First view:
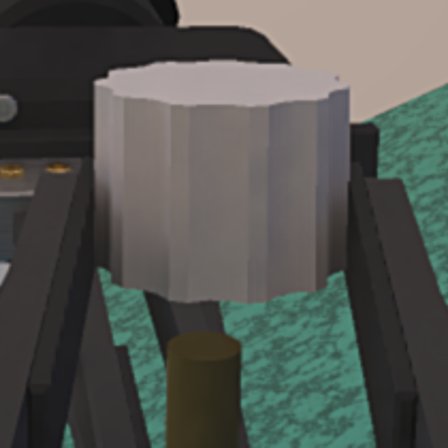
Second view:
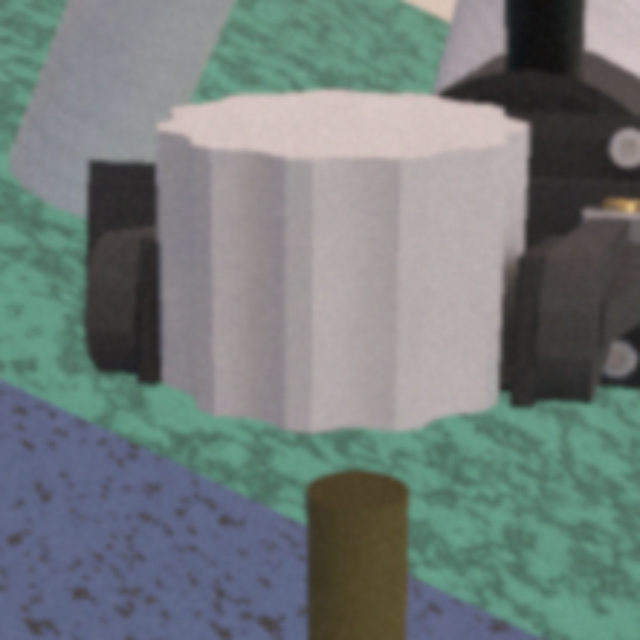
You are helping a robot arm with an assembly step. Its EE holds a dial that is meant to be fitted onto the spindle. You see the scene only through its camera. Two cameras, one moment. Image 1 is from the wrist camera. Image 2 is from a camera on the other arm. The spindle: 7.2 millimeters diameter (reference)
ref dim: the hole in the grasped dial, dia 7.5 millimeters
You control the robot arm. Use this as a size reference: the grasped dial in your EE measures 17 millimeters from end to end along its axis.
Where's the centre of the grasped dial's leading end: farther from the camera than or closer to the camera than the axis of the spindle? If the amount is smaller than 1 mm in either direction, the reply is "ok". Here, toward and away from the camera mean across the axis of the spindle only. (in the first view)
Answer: ok

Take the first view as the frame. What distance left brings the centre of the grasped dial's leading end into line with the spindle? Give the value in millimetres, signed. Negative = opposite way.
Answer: 1.4
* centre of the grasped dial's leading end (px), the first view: (220, 258)
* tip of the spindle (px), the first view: (204, 345)
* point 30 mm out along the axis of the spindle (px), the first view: (210, 34)
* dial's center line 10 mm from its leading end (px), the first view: (221, 154)
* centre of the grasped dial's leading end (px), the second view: (339, 370)
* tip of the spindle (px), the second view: (357, 489)
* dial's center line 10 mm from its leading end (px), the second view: (341, 227)
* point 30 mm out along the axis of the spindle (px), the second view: (359, 54)
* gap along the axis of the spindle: 8.5 mm
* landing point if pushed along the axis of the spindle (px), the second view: (339, 485)
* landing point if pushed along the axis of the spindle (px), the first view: (218, 347)
